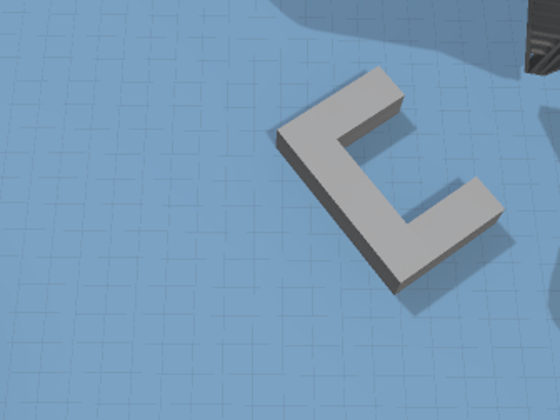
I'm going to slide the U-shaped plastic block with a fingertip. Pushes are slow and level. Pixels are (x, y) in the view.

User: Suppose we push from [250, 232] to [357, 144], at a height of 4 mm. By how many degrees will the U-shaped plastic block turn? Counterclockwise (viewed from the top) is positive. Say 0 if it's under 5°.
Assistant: -32
